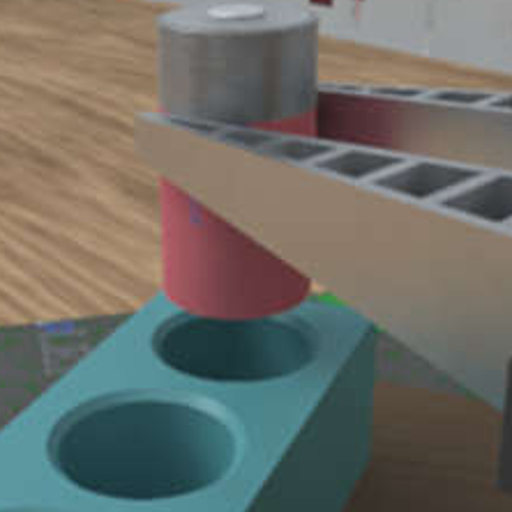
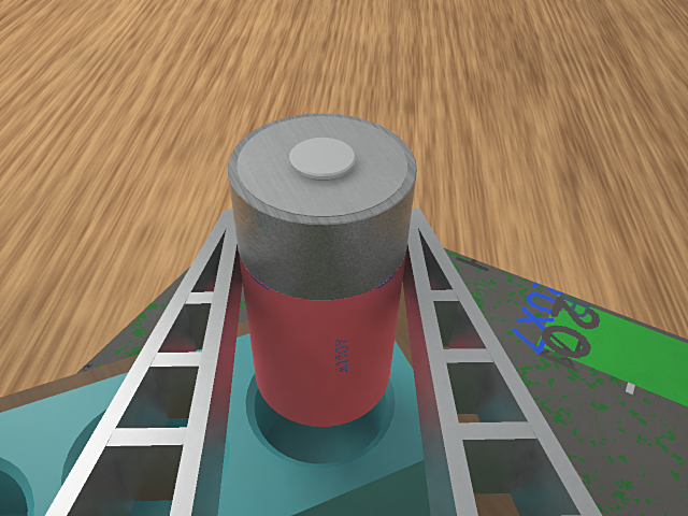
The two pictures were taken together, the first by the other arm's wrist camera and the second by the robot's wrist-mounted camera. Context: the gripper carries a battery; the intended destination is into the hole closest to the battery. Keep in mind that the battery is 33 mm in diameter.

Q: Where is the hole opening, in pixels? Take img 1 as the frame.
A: x=235, y=339
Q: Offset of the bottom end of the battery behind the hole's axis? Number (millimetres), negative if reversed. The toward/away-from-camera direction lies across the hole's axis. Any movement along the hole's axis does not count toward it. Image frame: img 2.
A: 0.3
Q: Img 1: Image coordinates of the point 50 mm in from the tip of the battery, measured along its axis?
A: x=236, y=69
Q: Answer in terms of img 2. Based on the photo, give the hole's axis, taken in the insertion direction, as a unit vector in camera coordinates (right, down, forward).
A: [-0.02, 0.72, 0.70]
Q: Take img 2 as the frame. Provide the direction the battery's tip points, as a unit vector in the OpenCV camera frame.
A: [-0.02, 0.72, 0.70]
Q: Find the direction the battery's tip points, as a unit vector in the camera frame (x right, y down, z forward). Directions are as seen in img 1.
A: [0.03, 0.93, 0.36]
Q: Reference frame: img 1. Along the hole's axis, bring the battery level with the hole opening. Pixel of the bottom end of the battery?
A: x=236, y=338
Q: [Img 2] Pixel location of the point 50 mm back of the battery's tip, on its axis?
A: x=322, y=209
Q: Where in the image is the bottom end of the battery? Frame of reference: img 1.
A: x=236, y=287
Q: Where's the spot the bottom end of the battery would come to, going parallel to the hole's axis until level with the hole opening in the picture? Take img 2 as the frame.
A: x=323, y=396
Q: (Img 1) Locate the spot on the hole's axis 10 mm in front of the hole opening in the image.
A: x=235, y=300
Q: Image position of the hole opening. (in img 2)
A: x=320, y=397
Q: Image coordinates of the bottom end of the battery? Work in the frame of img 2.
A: x=322, y=367
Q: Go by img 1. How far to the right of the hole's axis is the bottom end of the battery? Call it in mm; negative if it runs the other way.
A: 0.3
